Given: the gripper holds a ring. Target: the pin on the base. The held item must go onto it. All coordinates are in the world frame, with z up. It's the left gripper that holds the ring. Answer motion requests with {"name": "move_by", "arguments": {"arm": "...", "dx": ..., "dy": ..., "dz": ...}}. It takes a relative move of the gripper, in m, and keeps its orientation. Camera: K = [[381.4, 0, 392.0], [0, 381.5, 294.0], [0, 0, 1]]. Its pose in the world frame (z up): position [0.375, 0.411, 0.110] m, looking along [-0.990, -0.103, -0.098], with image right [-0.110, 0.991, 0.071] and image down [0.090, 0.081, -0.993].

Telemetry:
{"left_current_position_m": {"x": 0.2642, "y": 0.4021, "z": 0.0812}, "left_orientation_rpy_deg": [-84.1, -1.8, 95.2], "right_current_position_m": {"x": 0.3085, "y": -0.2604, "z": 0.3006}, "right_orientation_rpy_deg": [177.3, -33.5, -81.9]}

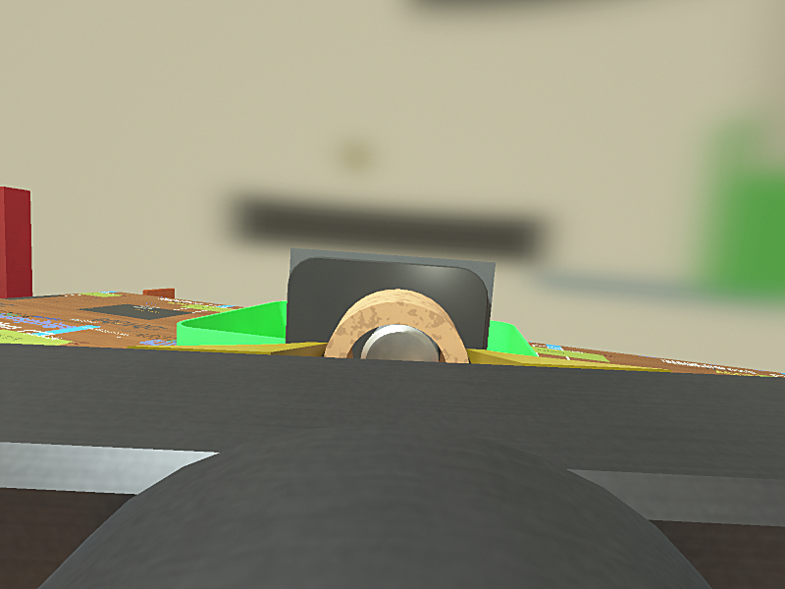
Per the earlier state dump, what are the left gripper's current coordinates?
{"x": 0.2642, "y": 0.4021, "z": 0.0812}
